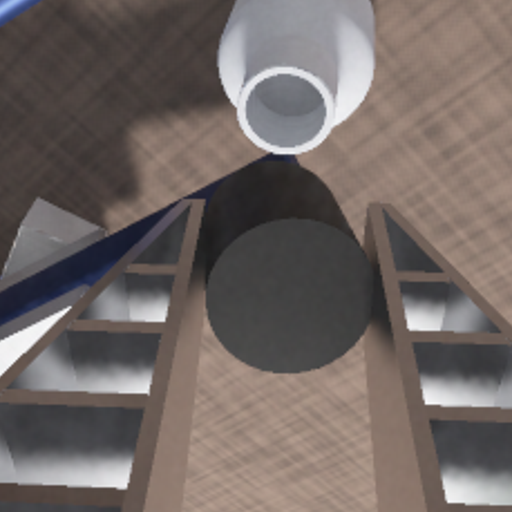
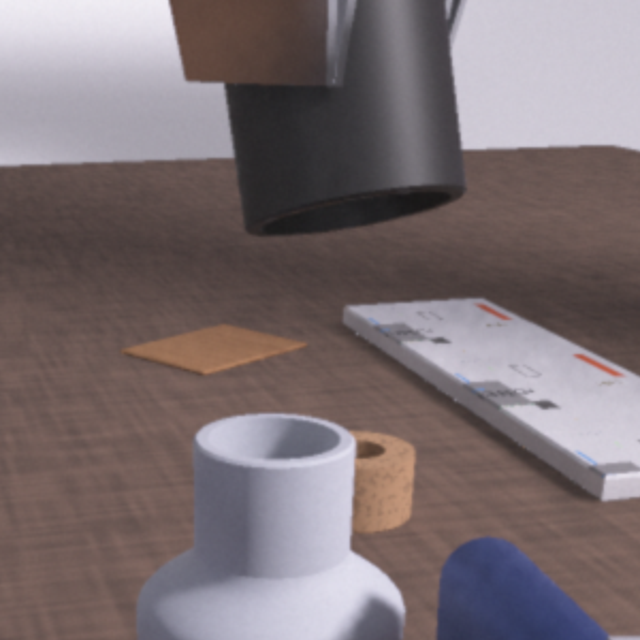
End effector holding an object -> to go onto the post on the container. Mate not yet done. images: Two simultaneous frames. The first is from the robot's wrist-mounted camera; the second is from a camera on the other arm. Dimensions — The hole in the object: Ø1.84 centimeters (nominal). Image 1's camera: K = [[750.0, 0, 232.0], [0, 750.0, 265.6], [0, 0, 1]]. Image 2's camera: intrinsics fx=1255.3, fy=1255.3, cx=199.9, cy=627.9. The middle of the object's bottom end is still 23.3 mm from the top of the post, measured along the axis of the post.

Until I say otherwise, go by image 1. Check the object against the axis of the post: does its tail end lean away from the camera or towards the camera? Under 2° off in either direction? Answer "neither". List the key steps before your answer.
Leading end at (272, 226)
20 mm back along its center line: (285, 278)
If it were straight, that would be at (256, 312)
The difference has a component of 33.6 px towards the camera
At about 5.63 px/mm, that's 33.6 / 5.63 = 6.0 mm
Its tail end leans asin(6.0 / 20) = 17° that way, so its leading end points away from the camera
Final answer: towards

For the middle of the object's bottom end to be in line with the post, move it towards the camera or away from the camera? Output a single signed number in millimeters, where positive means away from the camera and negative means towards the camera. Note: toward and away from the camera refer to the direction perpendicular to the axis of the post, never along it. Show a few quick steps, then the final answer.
Image 1: leading end at (272, 226), post at (285, 112)
Image 2: leading end at (354, 214), post at (274, 437)
Let g be the gap along the axis, d the offset away from image 1's camera, and s the offset to the right in image 1
s ≈ 1.4 mm
In image 1 it looks 17.5 mm out along the axis: 0.46 g + 0.89 d - 0.01 s = 17.5
In image 2 it looks 21.2 mm out along the axis: 0.95 g - 0.18 d + 0.26 s = 21.2
Solving: g = 23.4 mm, d = 7.6 mm
Final answer: -7.6
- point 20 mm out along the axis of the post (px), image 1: (273, 172)
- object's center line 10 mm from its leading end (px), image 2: (340, 104)
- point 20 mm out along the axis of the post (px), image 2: (278, 243)
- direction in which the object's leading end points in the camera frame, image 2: [0.15, 0.97, 0.16]
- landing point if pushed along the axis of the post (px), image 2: (342, 447)
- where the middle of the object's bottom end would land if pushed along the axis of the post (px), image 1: (286, 151)

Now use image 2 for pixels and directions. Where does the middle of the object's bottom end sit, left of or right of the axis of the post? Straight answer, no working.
right

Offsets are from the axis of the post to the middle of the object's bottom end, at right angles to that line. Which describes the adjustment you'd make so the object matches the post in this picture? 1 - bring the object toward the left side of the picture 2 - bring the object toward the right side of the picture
1
